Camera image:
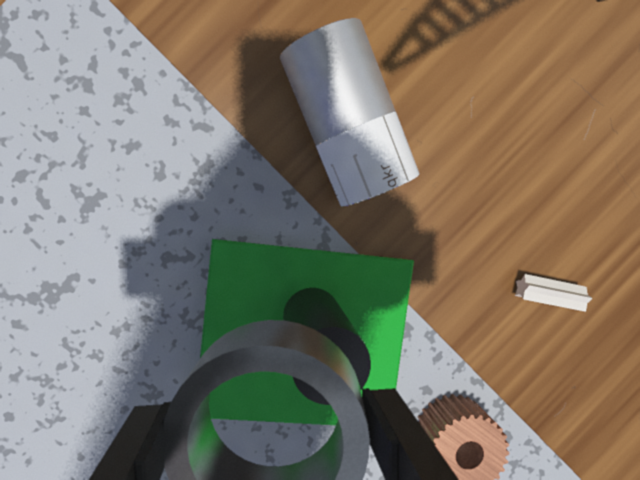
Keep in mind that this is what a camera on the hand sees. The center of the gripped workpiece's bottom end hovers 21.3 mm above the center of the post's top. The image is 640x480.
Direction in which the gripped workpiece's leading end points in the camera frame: [-0.01, -0.11, 0.99]
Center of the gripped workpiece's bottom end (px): x=274, y=404
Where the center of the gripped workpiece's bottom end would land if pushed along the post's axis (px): x=272, y=372

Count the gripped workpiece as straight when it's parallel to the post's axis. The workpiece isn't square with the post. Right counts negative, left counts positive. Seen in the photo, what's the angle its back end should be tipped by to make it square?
-7°

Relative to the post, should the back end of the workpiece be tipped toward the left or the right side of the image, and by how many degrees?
Toward the right side, 7 degrees
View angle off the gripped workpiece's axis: 26°
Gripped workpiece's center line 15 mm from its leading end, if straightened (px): x=276, y=434
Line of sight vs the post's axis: 22°
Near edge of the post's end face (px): x=323, y=328
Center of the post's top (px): x=331, y=366
